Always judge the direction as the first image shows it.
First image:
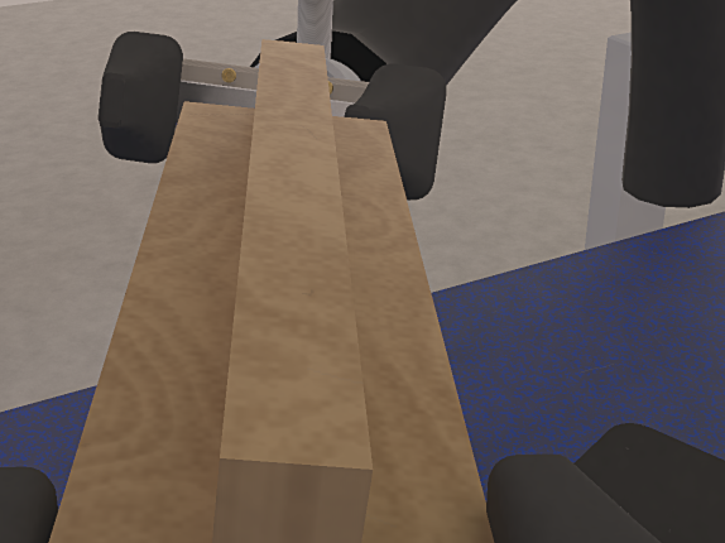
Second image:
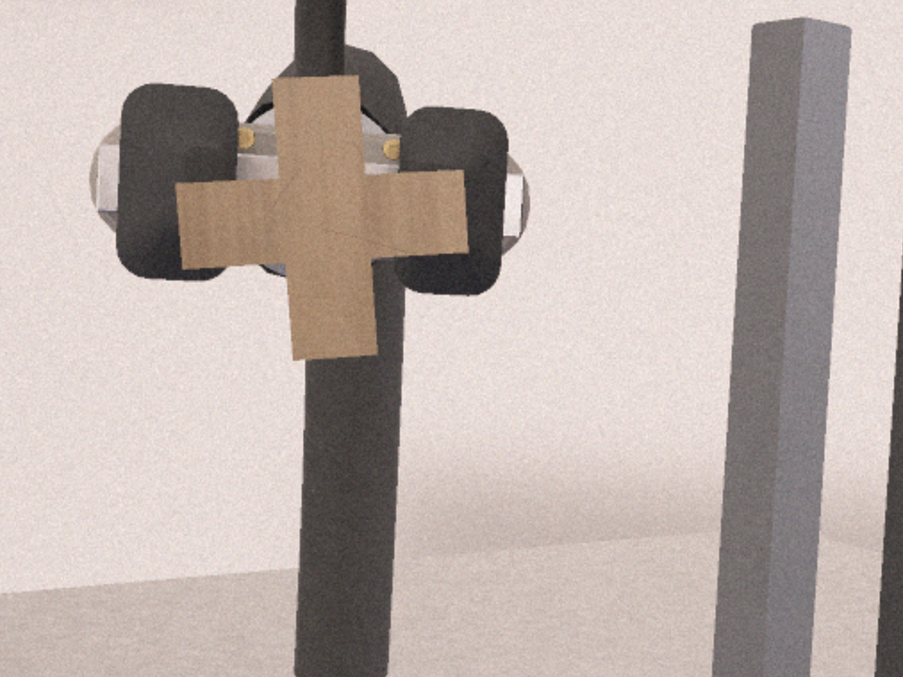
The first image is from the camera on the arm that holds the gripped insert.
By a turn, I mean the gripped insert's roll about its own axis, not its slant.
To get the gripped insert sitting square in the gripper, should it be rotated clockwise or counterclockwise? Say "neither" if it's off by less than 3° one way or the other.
Counterclockwise
